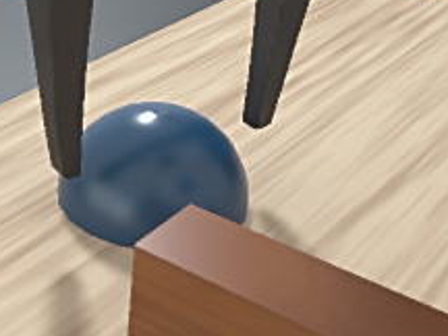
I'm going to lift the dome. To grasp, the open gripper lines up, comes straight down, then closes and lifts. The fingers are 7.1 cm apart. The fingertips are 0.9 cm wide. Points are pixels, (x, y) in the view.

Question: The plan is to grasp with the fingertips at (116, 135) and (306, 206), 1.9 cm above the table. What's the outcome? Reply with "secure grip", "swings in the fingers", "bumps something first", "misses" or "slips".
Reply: bumps something first
